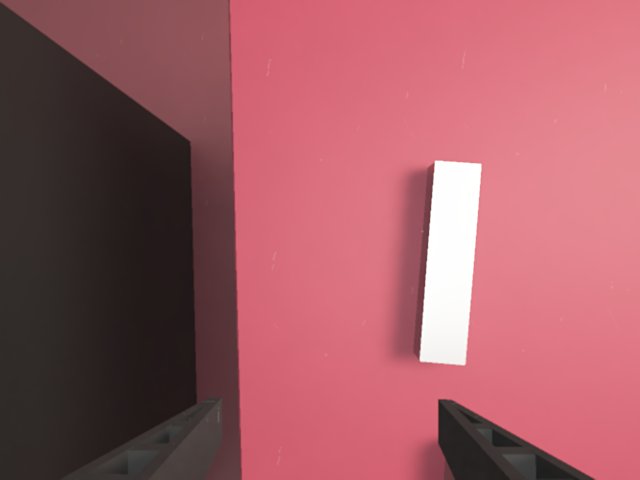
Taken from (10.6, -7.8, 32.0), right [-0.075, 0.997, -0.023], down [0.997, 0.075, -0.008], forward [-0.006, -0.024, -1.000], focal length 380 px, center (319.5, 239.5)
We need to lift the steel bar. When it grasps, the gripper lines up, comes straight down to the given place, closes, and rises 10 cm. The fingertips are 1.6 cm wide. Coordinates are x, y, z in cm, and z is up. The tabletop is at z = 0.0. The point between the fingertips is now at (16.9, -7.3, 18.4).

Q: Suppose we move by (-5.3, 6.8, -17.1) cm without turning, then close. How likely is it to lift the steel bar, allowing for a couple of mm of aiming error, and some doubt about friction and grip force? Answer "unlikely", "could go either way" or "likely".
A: could go either way
